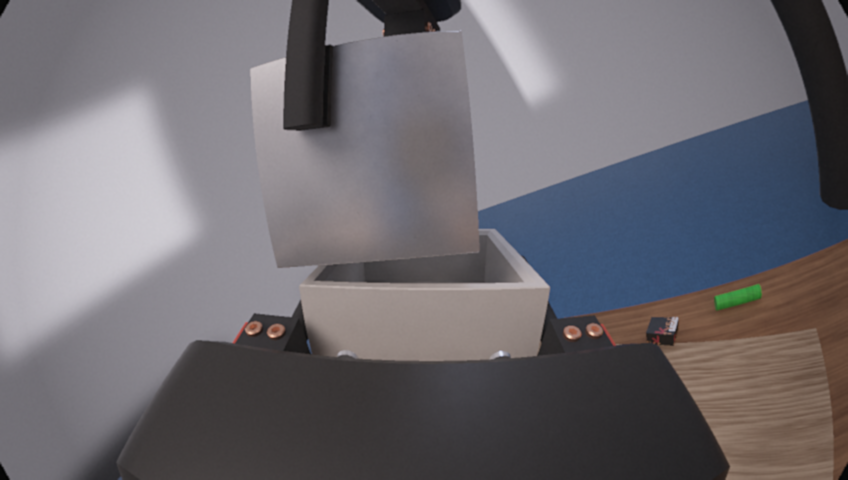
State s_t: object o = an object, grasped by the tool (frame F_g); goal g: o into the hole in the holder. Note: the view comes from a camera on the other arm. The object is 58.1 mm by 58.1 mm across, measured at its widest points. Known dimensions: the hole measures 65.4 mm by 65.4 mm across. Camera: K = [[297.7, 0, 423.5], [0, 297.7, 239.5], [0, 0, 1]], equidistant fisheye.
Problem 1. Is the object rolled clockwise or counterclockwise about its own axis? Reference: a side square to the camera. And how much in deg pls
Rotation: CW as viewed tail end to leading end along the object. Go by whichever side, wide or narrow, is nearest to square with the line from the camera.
clockwise, 9°

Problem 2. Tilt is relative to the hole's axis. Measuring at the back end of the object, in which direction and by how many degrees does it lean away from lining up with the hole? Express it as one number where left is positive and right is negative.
+6°

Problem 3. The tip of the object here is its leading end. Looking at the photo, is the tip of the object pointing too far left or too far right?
It's pointing too far right.

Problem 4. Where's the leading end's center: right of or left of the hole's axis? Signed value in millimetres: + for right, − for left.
-15

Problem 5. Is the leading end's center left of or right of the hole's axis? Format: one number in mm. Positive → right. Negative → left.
-15

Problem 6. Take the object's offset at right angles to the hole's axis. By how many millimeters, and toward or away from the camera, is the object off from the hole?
11 mm toward the camera.

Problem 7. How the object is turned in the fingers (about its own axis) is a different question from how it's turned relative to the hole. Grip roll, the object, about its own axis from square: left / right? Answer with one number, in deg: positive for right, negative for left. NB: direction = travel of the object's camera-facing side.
+16

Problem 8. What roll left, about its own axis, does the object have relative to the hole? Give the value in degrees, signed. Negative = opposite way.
0

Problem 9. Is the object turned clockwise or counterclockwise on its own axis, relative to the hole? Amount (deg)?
0°

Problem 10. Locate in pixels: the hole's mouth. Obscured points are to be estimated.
(424, 249)

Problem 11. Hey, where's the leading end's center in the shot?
(385, 233)

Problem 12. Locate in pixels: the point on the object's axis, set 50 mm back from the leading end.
(370, 94)

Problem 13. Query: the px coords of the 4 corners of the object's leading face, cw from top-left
(277, 268), (332, 223), (456, 211), (479, 252)

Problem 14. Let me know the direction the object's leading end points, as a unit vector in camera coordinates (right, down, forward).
[0.09, 0.96, 0.28]

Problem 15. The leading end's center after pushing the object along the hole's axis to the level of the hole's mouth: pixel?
(385, 258)

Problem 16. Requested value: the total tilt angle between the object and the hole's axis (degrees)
6°
